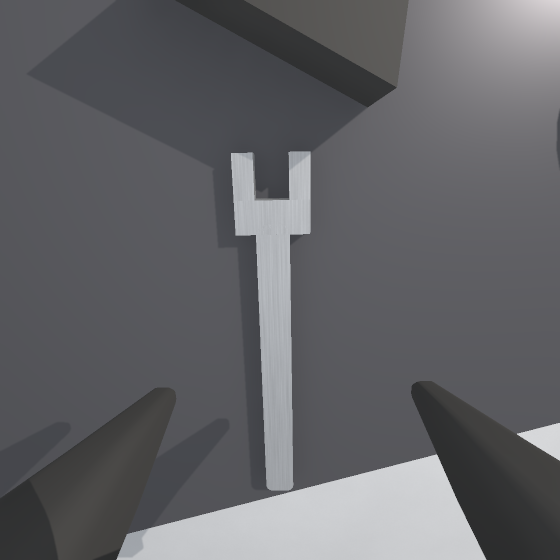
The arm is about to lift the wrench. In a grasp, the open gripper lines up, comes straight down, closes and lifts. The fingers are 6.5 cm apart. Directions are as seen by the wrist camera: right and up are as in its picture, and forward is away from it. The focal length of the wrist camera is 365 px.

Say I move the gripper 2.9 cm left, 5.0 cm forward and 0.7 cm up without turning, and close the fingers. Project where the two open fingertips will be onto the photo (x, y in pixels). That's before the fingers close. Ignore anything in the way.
(140, 339) and (296, 334)

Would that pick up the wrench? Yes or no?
No
